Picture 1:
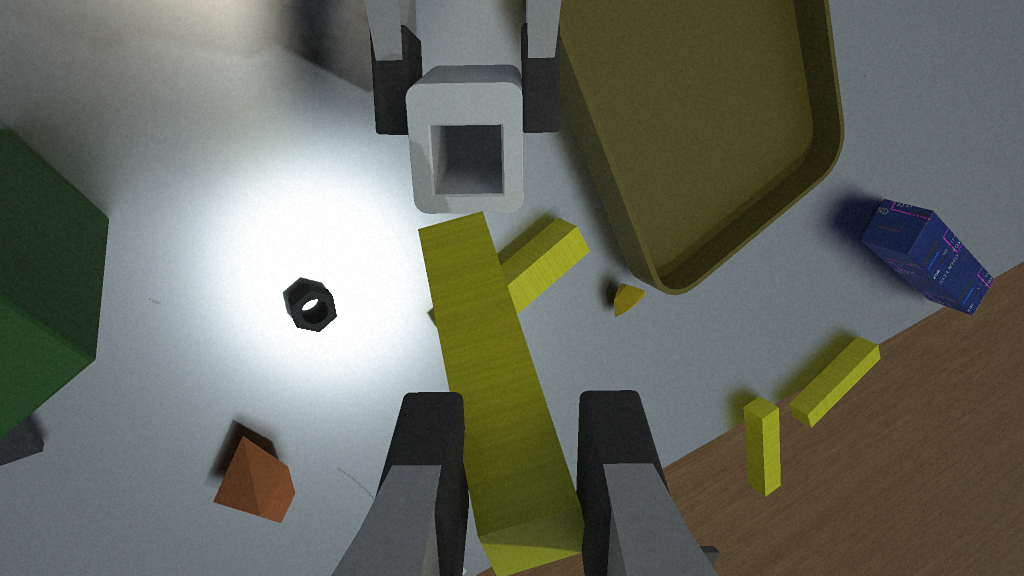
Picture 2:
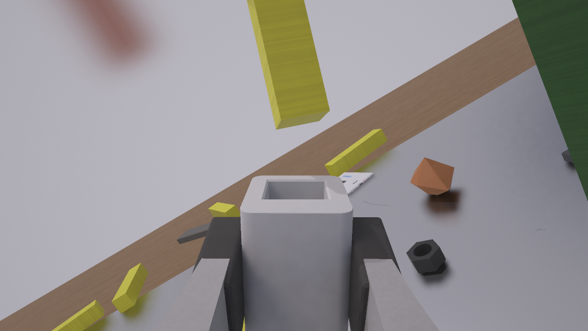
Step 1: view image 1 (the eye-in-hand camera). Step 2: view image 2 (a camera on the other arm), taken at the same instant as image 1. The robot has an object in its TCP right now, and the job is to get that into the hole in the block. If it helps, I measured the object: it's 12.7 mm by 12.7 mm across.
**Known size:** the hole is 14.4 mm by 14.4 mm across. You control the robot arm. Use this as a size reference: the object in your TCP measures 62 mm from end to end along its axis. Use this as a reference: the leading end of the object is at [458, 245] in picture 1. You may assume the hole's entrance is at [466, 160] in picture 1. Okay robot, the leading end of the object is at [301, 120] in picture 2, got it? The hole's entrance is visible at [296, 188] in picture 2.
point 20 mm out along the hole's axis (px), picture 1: [459, 187]
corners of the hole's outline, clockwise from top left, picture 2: [268, 179], [324, 179], [329, 198], [263, 198]
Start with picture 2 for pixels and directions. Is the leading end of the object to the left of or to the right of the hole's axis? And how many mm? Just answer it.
1.2 mm right
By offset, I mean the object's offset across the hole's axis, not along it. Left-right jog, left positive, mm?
1.2 mm
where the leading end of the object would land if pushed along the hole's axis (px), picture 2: [301, 173]
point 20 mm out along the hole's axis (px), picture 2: [296, 104]
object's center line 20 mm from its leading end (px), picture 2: [284, 48]
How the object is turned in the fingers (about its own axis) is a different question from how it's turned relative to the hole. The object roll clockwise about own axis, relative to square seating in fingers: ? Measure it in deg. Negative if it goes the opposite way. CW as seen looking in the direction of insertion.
-9
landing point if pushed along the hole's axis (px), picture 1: [463, 221]
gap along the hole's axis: 14.6 mm
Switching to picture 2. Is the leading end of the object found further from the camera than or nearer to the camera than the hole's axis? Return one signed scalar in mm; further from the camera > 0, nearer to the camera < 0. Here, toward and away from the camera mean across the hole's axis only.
13.2
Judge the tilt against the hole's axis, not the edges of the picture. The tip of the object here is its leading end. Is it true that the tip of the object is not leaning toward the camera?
No
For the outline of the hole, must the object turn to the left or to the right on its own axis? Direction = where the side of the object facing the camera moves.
left
